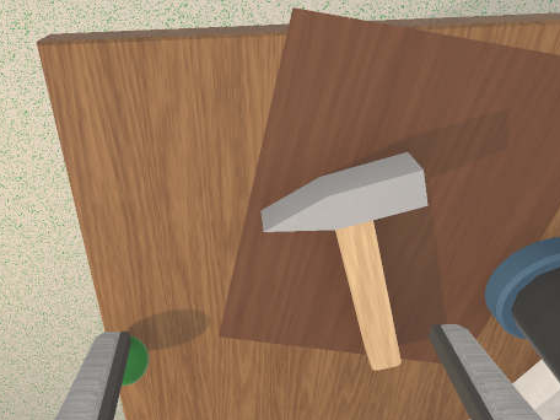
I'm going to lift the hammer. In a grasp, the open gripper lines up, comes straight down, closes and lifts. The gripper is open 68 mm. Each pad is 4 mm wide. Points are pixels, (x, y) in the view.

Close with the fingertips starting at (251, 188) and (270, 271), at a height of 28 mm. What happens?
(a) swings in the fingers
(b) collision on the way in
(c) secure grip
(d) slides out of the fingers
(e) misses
e
